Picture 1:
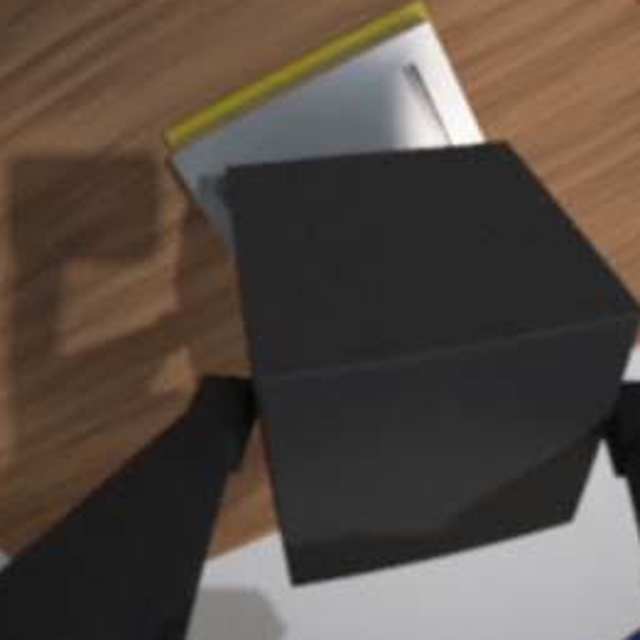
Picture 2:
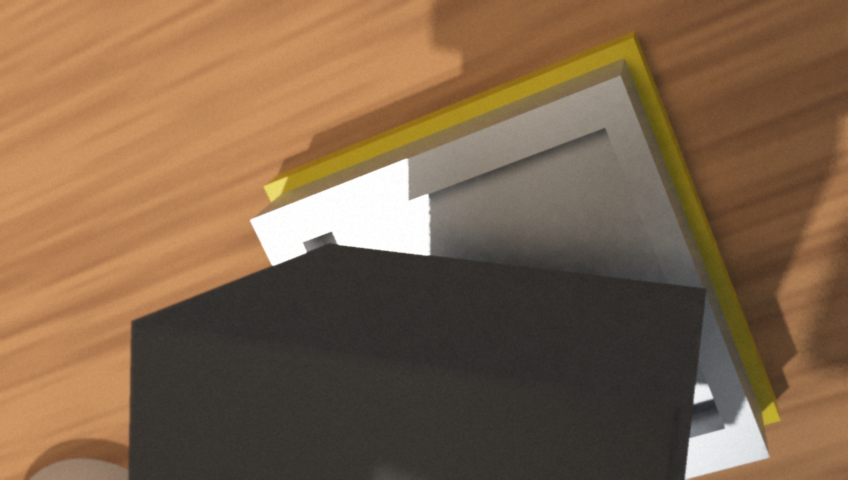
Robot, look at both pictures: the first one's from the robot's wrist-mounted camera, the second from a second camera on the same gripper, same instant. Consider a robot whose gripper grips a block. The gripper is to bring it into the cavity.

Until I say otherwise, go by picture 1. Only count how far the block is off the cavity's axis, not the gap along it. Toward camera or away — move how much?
2.9 mm away from the camera.
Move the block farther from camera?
Yes
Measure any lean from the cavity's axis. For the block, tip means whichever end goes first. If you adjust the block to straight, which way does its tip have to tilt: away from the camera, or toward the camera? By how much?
Away from the camera, 11 degrees
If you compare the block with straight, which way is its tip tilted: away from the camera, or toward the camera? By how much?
Toward the camera, 11 degrees
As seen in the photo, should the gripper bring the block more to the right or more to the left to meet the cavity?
It should bring it more to the right.
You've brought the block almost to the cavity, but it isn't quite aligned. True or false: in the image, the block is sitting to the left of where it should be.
True
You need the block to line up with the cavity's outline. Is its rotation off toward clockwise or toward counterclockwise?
It's off toward clockwise.
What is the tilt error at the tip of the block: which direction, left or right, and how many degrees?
Left, 2°
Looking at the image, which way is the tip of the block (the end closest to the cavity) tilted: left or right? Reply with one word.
left
